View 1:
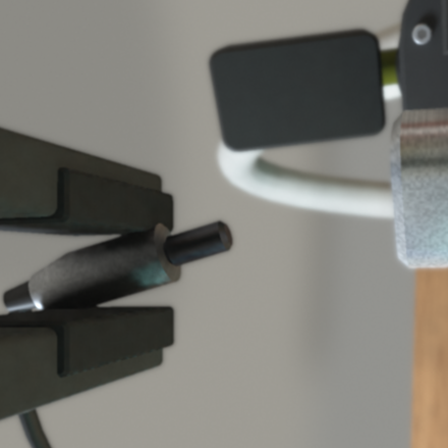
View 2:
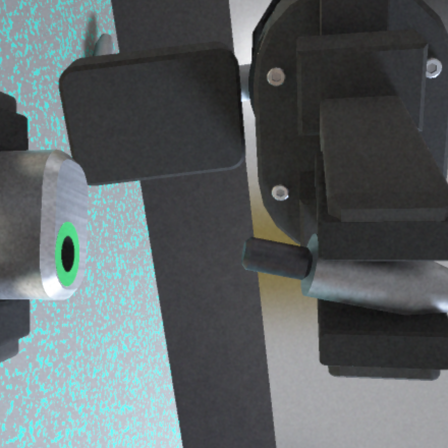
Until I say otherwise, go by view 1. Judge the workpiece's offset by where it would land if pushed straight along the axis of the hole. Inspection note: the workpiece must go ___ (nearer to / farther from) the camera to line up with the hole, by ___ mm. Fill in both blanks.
Farther from, 5.9 mm
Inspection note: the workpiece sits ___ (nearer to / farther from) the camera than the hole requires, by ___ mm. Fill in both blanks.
Nearer to, 5.9 mm
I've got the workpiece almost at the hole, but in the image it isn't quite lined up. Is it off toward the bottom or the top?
bottom
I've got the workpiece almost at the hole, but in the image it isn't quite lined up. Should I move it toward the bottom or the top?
top
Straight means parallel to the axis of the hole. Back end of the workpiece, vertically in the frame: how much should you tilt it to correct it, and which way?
14.9°, up
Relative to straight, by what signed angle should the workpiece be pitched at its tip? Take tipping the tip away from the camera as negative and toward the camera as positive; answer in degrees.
+6.0°
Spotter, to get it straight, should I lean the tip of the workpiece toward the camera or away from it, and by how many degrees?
Toward the camera, 6.0°
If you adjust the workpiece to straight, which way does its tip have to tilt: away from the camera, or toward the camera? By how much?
Toward the camera, 6.0 degrees
